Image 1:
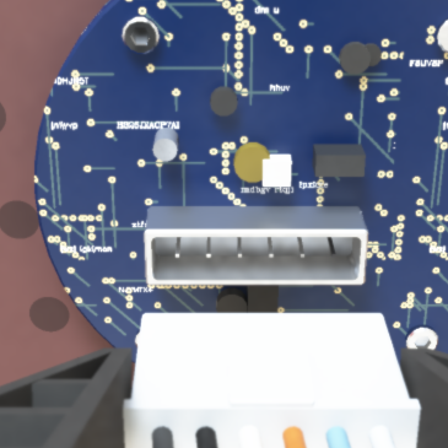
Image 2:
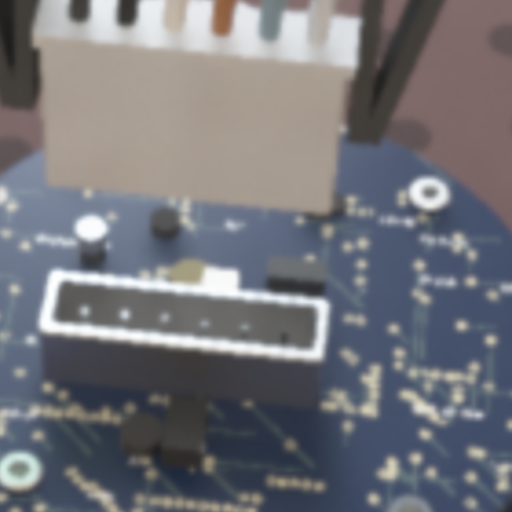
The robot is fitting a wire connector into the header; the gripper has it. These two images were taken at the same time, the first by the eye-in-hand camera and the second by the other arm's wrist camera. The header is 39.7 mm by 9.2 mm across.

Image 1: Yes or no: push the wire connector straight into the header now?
Yes. It's lined up and straight, so push it straight in.

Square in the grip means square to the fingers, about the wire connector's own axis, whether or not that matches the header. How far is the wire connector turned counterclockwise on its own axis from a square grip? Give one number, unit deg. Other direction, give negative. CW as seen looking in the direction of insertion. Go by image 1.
0
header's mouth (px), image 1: [255, 258]
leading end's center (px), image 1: [262, 335]
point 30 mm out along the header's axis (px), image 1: [263, 340]
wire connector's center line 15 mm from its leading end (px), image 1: [266, 386]
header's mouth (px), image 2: [185, 314]
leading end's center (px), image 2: [190, 178]
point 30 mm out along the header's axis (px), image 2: [191, 170]
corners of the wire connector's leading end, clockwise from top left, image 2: [54, 142], [334, 171], [330, 216], [44, 186]
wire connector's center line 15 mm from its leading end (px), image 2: [194, 97]
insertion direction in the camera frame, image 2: [-0.02, 0.59, 0.81]
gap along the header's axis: 28 mm
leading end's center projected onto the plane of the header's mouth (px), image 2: [184, 314]
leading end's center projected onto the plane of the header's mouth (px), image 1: [255, 258]
